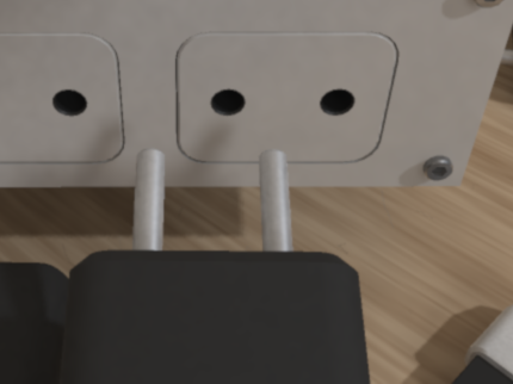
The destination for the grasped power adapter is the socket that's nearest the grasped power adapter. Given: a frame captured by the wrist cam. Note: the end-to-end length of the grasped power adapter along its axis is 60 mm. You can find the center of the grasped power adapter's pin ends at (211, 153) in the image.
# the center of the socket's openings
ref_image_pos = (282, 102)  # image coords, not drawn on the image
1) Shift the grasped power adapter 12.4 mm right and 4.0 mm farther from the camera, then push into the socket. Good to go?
No. Tilt the grasped power adapter's rear end 3 degrees right and 20 degrees closer to the camera, pivoting on its tip. Then make that move, and push it straight in.

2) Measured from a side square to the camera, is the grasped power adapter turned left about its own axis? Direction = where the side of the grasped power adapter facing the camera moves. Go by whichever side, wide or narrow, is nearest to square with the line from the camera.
no

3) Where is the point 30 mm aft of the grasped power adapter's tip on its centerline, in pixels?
(213, 351)

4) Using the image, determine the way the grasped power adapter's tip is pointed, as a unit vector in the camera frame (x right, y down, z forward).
[0.01, -0.86, 0.51]

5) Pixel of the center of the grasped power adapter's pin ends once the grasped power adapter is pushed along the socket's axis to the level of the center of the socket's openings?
(209, 91)
